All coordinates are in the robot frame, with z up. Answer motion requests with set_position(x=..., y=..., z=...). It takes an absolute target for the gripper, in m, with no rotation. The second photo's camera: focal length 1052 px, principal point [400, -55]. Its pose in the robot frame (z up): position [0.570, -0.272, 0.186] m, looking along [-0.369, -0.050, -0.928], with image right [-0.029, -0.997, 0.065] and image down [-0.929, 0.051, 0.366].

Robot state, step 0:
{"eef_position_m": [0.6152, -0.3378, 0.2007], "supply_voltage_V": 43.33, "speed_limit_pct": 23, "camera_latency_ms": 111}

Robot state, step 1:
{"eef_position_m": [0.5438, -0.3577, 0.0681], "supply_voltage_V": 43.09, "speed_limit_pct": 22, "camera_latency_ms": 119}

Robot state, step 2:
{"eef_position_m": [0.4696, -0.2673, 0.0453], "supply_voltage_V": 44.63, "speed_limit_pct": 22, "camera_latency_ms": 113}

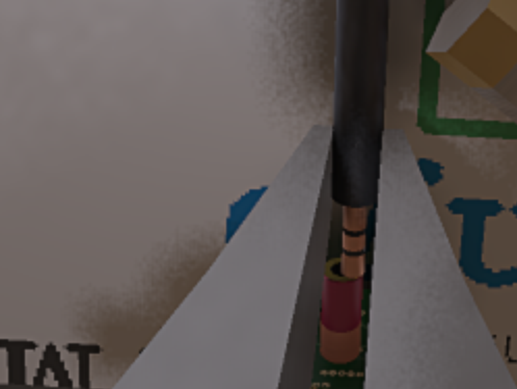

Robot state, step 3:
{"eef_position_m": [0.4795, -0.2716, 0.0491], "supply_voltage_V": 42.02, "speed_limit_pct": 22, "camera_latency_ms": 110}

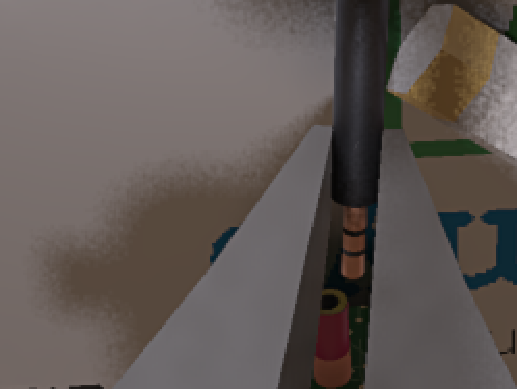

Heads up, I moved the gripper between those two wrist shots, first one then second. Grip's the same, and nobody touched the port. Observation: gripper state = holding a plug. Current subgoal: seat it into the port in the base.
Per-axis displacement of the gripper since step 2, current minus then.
[0.0099, -0.0043, 0.0038]
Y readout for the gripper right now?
-0.2716 m
